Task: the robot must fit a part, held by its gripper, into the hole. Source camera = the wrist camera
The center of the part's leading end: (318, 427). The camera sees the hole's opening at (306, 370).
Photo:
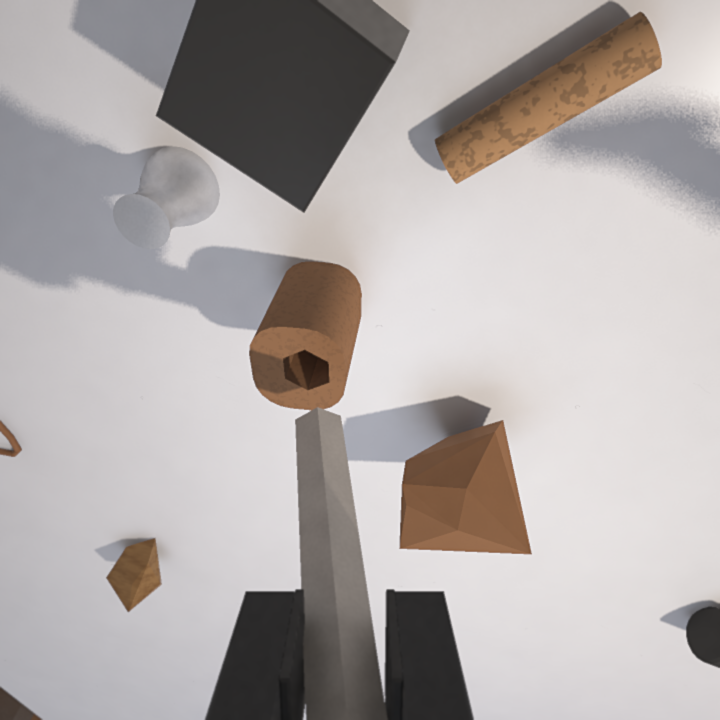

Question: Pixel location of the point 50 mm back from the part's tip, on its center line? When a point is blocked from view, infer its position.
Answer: (333, 581)
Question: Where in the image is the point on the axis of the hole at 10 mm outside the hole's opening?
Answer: (299, 391)
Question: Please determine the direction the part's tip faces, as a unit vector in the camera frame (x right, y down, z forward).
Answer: [-0.13, -0.54, 0.83]
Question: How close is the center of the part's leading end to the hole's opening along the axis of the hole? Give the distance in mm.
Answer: 20.2 mm
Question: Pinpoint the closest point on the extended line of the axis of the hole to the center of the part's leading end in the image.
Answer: (291, 414)
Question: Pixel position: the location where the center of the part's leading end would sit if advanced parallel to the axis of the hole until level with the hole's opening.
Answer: (330, 382)
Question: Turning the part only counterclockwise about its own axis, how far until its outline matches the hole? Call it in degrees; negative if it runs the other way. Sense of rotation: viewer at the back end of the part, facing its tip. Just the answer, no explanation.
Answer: 0
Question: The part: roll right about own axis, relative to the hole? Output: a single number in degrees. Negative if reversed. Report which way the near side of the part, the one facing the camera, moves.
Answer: 0
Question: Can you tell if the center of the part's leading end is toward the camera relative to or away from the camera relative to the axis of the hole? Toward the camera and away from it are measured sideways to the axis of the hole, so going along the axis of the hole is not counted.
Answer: away
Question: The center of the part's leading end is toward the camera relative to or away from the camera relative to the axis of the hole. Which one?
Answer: away
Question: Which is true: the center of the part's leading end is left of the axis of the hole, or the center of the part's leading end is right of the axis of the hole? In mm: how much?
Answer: right, 8.5 mm
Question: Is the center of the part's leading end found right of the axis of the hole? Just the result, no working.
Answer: yes
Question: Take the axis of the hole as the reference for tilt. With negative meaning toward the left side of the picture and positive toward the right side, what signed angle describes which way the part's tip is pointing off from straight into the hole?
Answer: -13°
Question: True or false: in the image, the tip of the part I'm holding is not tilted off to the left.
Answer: False
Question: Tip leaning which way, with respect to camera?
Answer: Away from the camera.
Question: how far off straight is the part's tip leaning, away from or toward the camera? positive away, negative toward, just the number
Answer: +9°
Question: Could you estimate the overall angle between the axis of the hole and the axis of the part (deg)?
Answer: 15°
